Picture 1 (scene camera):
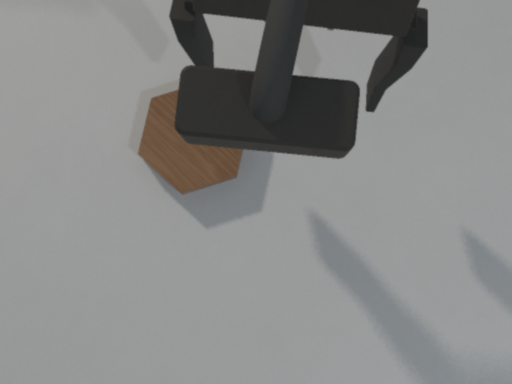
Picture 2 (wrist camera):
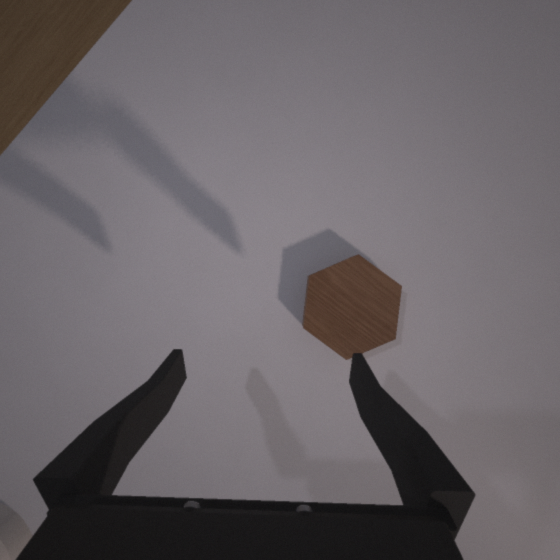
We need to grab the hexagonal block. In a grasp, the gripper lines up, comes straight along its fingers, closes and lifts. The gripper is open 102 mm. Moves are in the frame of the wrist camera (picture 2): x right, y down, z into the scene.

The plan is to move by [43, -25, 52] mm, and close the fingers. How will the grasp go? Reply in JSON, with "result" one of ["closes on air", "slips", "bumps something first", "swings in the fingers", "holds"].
{"result": "bumps something first"}

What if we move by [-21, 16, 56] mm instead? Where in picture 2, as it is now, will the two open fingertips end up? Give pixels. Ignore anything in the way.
[185, 360] and [306, 362]

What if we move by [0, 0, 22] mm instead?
[197, 353] and [341, 356]

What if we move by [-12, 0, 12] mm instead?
[173, 358] and [327, 361]

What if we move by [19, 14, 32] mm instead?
[226, 367] and [363, 371]

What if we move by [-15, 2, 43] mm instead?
[187, 347] and [316, 350]

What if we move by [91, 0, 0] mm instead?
[331, 364] and [499, 368]

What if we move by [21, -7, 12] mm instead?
[223, 347] and [377, 350]
